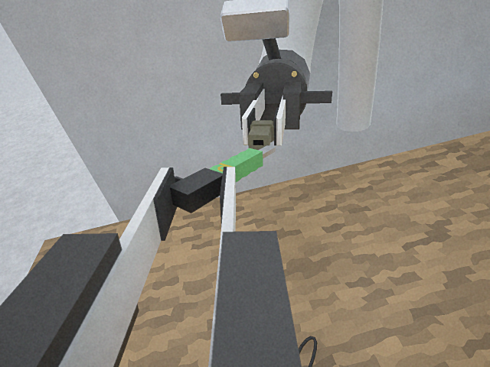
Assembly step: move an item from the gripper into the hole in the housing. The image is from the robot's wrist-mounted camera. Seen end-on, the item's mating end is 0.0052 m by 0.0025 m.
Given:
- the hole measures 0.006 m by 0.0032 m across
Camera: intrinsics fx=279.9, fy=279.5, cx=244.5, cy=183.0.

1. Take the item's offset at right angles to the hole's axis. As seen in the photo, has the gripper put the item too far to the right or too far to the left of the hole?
It has put it too far to the right.
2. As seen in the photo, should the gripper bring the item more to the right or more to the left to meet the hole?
It should bring it more to the left.
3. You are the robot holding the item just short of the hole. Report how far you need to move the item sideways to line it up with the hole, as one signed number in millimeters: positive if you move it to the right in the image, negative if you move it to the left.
-9 mm
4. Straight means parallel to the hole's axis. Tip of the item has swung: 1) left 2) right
2
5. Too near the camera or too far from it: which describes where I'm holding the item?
Too near the camera.
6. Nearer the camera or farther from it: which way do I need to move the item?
Farther from it.
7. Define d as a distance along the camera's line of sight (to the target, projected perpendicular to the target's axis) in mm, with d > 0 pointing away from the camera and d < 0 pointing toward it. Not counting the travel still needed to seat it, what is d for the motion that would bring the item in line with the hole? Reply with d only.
3
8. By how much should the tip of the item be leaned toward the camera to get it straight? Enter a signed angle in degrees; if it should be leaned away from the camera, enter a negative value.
-9°
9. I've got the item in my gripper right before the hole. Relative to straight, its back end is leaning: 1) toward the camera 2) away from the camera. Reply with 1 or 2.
2
